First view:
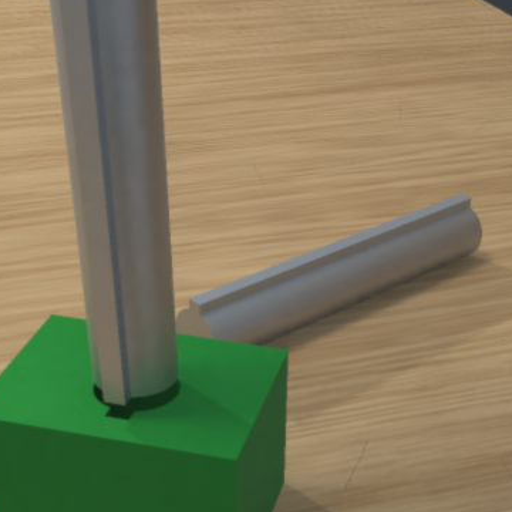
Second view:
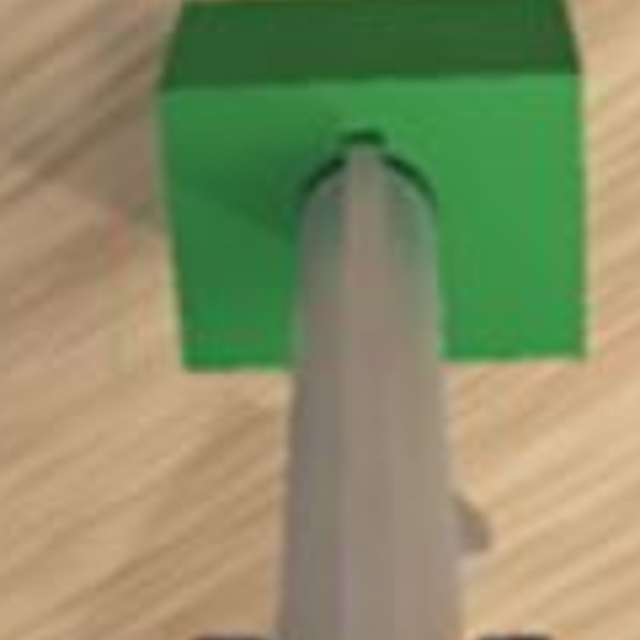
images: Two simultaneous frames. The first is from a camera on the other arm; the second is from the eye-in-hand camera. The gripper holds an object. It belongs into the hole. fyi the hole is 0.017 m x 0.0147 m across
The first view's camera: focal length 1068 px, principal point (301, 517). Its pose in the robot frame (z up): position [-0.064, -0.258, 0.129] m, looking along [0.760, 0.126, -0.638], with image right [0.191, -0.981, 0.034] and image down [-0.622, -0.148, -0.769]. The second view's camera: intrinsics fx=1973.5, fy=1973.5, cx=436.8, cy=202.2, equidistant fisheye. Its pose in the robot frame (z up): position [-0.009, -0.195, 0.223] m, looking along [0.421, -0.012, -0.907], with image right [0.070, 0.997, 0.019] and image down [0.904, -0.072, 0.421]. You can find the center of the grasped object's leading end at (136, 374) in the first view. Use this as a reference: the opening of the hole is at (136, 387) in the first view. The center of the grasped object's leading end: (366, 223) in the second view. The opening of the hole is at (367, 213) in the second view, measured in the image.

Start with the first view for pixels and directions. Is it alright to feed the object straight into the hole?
Yes. It's lined up and straight, so guide it straight in.
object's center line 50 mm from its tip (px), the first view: (108, 62)
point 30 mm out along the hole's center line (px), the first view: (124, 219)
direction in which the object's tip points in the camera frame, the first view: [-0.02, 0.78, 0.63]
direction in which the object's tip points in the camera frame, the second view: [-0.04, -0.43, 0.90]
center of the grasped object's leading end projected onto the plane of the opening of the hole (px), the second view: (367, 213)
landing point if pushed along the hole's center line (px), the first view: (136, 387)
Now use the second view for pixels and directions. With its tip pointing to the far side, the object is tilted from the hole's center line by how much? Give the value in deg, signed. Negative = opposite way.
-1
